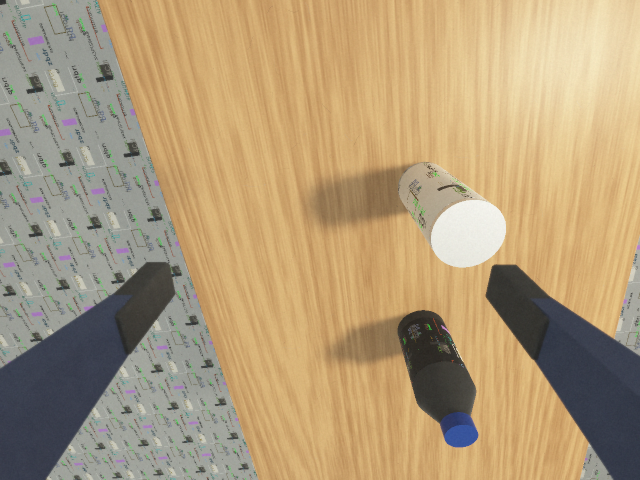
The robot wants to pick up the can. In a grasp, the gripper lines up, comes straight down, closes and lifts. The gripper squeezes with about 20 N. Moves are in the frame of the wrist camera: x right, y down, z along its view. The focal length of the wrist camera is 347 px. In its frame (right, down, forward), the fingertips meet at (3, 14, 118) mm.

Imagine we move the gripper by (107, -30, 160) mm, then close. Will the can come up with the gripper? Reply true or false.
true

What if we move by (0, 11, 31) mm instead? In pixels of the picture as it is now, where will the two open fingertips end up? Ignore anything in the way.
(204, 295) and (453, 297)

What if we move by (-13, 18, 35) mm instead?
(177, 311) and (420, 313)

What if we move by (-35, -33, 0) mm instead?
(71, 183) and (384, 183)

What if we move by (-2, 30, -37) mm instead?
(97, 421) and (558, 429)

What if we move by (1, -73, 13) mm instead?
(190, 84) and (474, 82)

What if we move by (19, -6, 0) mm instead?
(228, 262) and (544, 264)

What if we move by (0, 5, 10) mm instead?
(185, 288) and (475, 290)

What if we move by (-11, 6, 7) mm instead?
(151, 293) and (448, 296)
